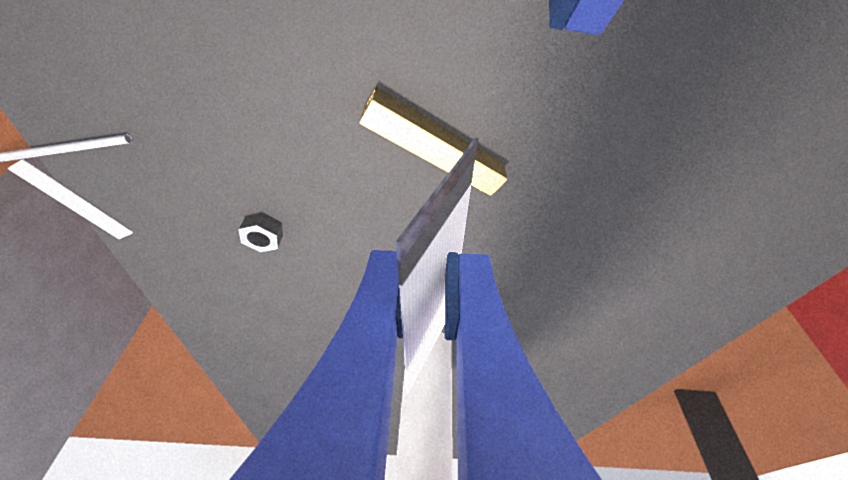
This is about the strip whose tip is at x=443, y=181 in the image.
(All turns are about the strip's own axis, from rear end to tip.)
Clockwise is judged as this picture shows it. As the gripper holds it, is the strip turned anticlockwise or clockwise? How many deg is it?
Clockwise, 25 degrees
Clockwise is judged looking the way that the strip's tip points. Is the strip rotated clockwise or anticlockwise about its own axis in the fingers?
Anticlockwise
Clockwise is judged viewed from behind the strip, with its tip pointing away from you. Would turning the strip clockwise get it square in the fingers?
Yes
